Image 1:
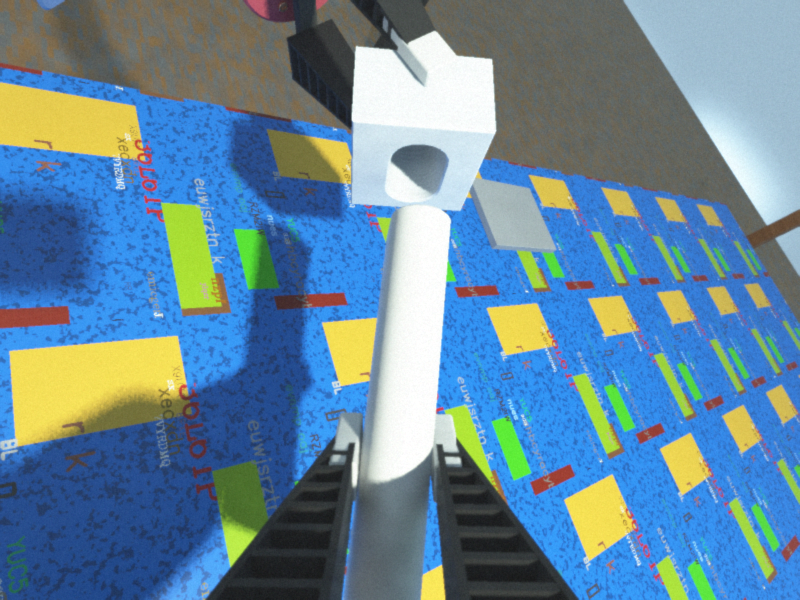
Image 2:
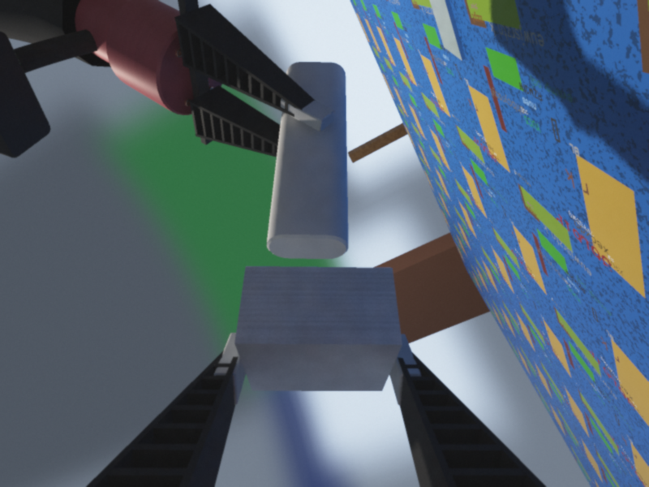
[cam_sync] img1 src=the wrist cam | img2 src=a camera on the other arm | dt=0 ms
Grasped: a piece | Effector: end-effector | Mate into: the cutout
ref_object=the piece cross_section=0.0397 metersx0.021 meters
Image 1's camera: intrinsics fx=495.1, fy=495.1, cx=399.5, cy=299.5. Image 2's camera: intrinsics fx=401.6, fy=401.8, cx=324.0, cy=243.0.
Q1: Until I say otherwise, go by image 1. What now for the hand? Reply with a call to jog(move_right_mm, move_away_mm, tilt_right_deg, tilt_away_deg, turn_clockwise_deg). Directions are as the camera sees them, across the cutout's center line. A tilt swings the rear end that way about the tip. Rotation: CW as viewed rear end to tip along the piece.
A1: jog(-0.8, 7.8, 5, -1, -1)

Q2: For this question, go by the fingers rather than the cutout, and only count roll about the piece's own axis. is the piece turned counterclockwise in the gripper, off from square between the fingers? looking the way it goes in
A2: no

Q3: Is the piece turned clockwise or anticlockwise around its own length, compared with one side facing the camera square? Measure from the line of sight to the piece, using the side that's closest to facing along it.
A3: Clockwise
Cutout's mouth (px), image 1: [415, 176]
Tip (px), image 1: [417, 228]
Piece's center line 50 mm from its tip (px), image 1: [403, 360]
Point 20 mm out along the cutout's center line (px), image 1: [415, 220]
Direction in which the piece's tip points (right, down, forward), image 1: [0.10, -0.95, 0.31]
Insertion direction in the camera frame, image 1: [0.02, -0.95, 0.32]
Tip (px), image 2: [307, 248]
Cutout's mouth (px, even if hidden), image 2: [323, 299]
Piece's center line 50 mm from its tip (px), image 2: [311, 171]
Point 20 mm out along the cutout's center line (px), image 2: [323, 262]
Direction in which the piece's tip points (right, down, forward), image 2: [-0.02, 0.84, -0.54]
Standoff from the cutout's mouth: 27.5 mm
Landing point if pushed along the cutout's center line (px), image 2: [306, 298]
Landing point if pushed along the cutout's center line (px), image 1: [417, 165]
